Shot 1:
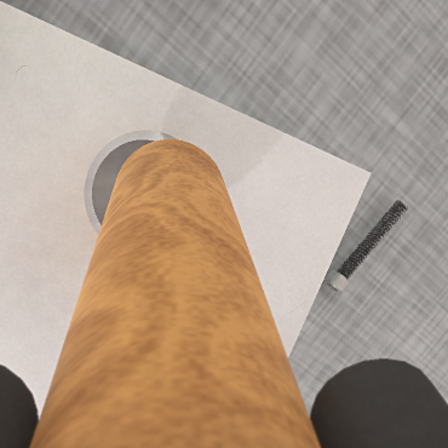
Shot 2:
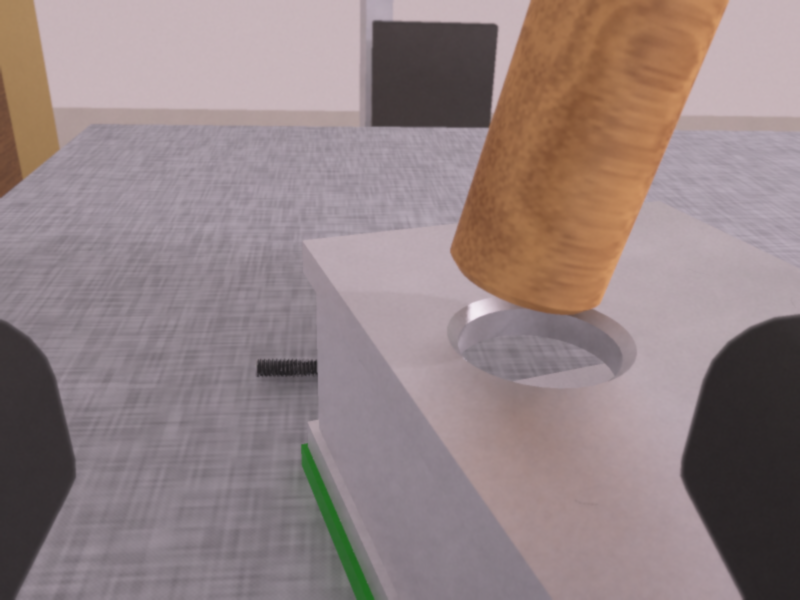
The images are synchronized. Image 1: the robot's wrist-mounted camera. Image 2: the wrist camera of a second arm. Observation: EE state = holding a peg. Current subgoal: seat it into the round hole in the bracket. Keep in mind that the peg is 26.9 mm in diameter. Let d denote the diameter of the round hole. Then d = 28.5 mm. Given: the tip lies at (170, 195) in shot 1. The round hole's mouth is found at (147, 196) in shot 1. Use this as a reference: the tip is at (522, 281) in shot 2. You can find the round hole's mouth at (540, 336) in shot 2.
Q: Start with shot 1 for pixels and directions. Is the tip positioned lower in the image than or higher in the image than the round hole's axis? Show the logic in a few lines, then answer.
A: Tip at (170, 195), round hole at (147, 196)
Gap along the axis ≈ 9.1 mm
Pushed straight in, it lands at (165, 193)
Its miss has a component of 3.4 px toward the top of the picture
Scale that way ≈ 3.98 px/mm
Offset = 3.4 / 3.98 = 0.9 mm
=> Higher
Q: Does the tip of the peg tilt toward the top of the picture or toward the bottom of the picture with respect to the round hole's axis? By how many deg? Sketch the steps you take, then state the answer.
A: Tip at (170, 195)
50 mm back along its center line: (171, 270)
If it were straight, that would be at (213, 211)
The difference has a component of 59.2 px toward the bottom of the picture
At about 6.01 px/mm, that's 59.2 / 6.01 = 9.9 mm
Its back end leans asin(9.9 / 50) = 11° that way, so its tip points toward the top of the picture
=> 11 degrees up
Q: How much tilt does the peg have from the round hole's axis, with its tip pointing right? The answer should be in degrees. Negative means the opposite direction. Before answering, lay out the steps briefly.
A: Tip at (170, 195)
50 mm back along its center line: (171, 270)
If it were straight, that would be at (213, 211)
The difference has a component of 39.7 px left
At about 5.87 px/mm, that's 39.7 / 5.87 = 6.8 mm
Its back end leans asin(6.8 / 50) = 8° that way, so its tip points right
=> 8
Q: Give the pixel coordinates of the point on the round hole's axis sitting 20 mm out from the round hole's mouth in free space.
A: (157, 201)
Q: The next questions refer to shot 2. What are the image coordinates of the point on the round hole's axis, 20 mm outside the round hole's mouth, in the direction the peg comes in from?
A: (554, 228)
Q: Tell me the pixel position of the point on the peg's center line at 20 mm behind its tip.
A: (563, 171)
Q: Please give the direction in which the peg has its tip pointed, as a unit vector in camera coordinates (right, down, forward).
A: [-0.27, 0.88, 0.39]
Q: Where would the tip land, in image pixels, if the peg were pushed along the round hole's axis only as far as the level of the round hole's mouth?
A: (516, 328)
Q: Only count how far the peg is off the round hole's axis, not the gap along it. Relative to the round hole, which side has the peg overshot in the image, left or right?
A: Left
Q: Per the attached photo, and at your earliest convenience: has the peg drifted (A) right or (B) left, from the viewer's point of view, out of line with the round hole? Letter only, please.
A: B
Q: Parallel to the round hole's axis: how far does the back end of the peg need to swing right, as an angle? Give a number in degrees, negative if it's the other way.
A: -13
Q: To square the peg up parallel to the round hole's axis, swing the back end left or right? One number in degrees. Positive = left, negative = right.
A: 13
